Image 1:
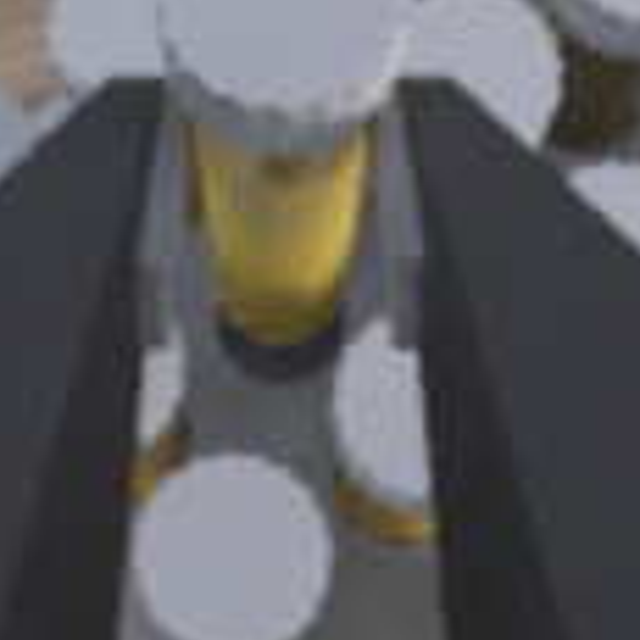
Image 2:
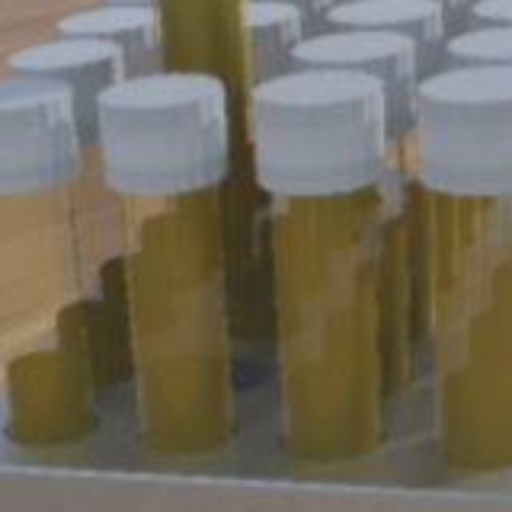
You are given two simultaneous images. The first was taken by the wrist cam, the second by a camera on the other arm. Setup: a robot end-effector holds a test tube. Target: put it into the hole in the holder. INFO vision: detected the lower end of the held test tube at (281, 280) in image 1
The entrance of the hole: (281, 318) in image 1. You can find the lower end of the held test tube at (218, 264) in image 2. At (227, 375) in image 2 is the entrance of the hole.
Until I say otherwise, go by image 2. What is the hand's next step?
It's lined up and straight, so slide it straight in.
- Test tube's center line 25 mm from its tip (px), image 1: (281, 197)
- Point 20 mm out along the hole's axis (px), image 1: (280, 263)
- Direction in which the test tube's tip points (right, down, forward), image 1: [0.00, 0.33, 0.94]
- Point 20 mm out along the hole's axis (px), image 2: (215, 203)
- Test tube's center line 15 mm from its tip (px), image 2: (208, 129)
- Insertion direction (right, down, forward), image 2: [0.11, 0.88, 0.46]
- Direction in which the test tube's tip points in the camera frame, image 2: [0.11, 0.88, 0.46]
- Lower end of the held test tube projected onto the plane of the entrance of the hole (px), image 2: (225, 374)
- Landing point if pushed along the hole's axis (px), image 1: (281, 315)
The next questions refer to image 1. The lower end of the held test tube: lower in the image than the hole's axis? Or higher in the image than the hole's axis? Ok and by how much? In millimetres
0 mm
